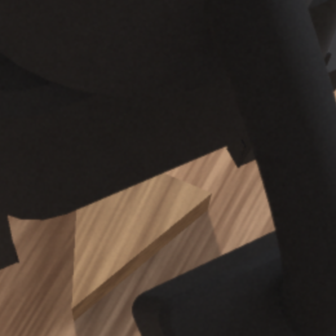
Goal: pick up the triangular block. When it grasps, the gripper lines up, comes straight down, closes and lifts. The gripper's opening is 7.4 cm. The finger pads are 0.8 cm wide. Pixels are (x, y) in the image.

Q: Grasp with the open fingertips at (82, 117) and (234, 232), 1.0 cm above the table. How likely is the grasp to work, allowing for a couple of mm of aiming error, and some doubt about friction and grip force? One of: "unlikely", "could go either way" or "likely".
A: could go either way
